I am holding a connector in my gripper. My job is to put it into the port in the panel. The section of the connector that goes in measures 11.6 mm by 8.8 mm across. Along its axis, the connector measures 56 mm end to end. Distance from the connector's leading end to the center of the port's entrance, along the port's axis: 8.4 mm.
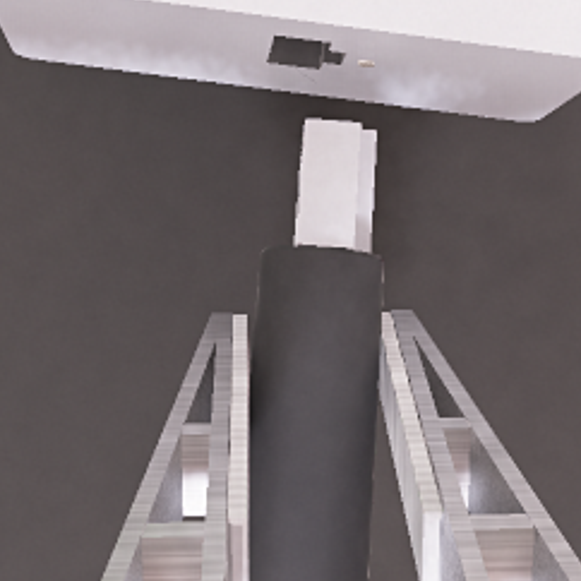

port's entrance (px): (298, 53)
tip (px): (330, 130)
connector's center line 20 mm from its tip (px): (319, 296)
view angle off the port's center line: 73.2 degrees
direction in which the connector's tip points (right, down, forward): [0.08, -0.95, 0.30]
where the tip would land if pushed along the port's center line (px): (336, 65)
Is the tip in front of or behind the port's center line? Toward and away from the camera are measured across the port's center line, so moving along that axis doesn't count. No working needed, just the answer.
behind
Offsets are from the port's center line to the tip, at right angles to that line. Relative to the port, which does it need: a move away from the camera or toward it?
toward
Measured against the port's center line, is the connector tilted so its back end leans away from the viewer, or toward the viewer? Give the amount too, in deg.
0.2 degrees away
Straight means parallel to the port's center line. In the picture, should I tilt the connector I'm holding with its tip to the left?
No
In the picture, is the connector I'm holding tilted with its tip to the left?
Yes
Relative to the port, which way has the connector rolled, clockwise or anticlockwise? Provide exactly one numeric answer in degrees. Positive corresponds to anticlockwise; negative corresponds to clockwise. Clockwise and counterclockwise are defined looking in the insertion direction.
4.4
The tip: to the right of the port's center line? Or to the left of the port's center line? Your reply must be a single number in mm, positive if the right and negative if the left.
5
